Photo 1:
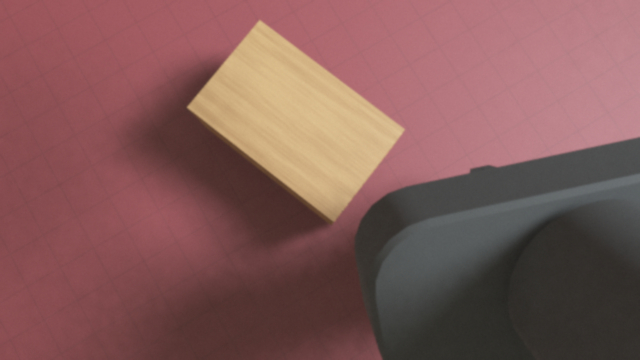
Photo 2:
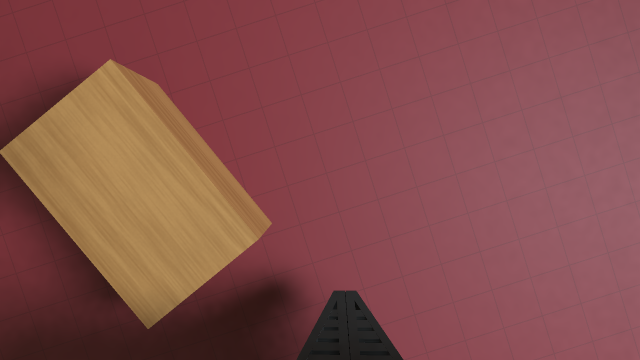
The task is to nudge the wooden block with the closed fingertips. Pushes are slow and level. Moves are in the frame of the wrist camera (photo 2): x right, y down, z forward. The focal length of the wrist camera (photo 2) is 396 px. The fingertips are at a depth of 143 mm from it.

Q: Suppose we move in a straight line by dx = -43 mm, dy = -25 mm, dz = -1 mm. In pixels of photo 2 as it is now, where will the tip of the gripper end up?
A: (223, 235)

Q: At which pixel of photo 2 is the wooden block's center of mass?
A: (153, 192)

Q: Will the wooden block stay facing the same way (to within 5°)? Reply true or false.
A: true
